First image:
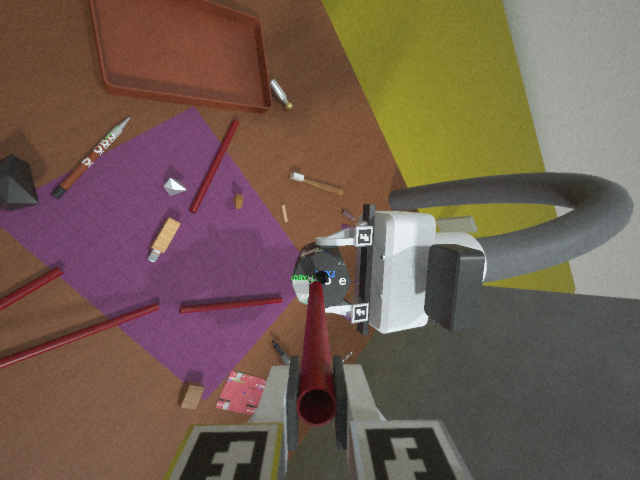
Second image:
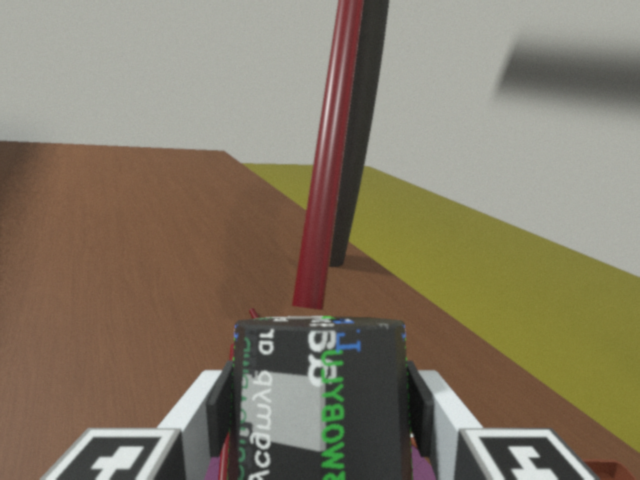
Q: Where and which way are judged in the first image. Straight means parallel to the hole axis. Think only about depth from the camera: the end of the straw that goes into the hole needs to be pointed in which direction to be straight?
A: Toward the camera
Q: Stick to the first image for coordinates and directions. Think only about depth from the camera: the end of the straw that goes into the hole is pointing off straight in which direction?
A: Away from the camera
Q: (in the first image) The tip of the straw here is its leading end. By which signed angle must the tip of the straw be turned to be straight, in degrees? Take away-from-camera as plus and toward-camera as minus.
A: -7.8°
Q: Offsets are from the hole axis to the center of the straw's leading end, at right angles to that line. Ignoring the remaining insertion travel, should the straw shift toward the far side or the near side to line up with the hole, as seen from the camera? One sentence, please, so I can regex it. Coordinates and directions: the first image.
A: It should shift toward the near side.
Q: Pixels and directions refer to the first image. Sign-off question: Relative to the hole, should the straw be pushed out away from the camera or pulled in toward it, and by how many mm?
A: In toward the camera, 7 mm
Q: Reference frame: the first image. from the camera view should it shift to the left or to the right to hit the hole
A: to the right
